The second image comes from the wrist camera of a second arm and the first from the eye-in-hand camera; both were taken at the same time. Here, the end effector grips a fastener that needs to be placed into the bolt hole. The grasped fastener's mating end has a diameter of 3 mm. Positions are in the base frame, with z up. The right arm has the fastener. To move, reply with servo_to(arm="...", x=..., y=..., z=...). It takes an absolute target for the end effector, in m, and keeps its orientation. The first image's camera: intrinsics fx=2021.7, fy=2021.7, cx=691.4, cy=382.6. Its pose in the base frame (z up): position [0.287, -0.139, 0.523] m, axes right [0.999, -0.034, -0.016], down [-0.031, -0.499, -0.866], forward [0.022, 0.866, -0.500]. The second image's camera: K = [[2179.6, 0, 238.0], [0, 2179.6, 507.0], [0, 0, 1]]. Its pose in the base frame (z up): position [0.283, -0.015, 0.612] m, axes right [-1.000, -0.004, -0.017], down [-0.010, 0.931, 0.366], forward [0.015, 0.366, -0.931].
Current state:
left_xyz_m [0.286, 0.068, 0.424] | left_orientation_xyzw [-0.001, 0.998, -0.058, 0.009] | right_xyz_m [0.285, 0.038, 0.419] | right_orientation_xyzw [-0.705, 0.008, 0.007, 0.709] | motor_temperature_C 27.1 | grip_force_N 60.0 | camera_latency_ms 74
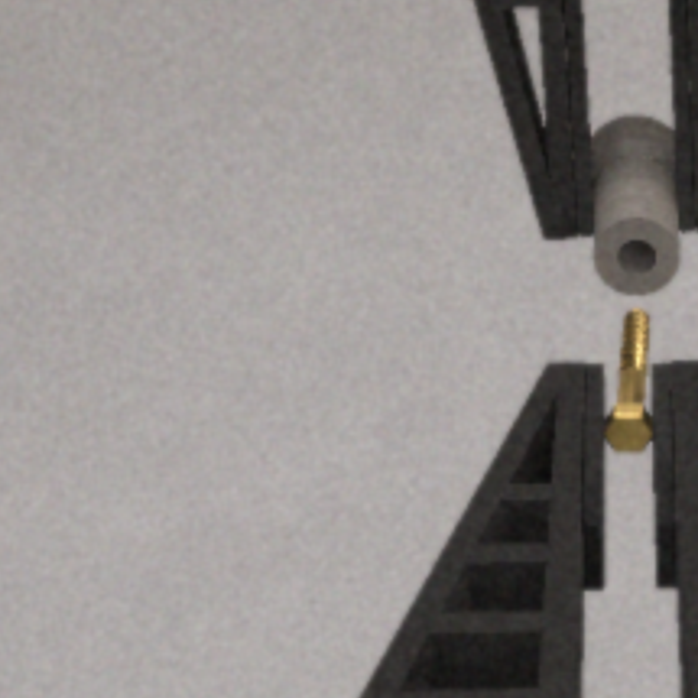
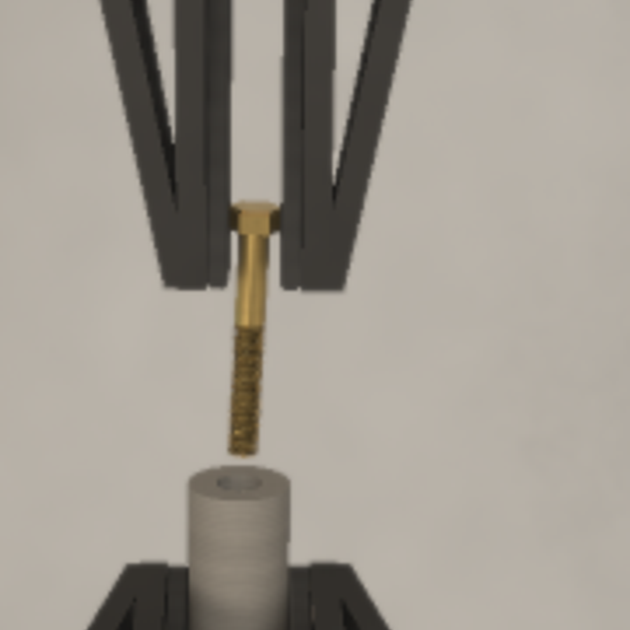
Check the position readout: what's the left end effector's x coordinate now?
0.286
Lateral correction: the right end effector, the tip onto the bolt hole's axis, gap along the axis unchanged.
servo_to(arm="right", x=0.285, y=0.038, z=0.427)
